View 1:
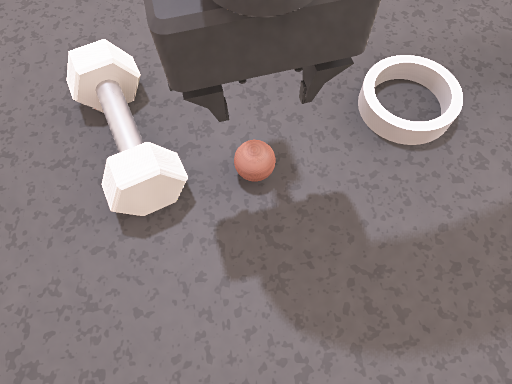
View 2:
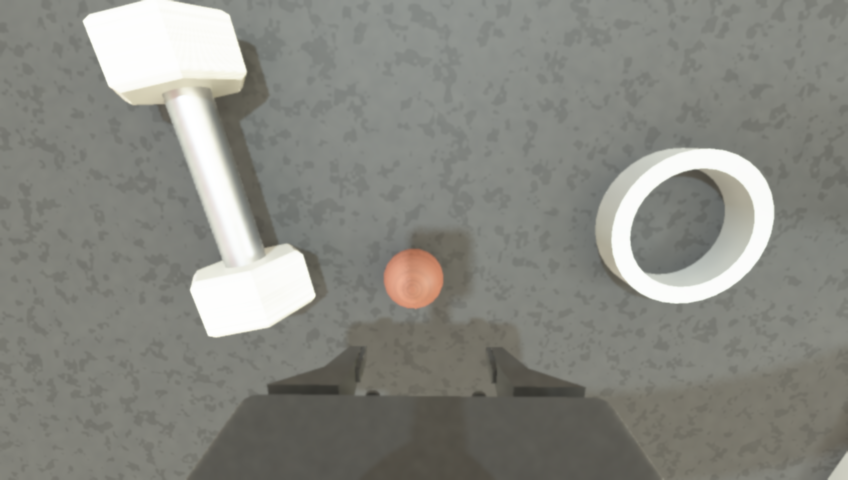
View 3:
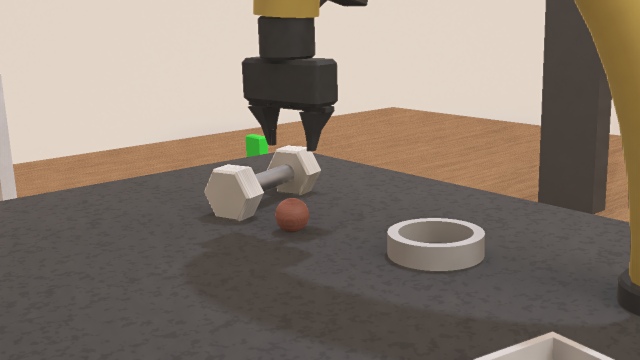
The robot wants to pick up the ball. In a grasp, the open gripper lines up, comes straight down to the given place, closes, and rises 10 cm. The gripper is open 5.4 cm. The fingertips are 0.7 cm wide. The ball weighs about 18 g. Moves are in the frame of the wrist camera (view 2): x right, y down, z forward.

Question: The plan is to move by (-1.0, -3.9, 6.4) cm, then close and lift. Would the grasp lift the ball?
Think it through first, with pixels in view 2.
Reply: Open fingertips: (366, 260) and (452, 260)
Their height above the table: 2.7 cm
Way in: clear.
The fingers overlap it by 0.8 cm from their tips.
They meet a corner or a slope.
That's too steep for friction to hold.
Answer: No
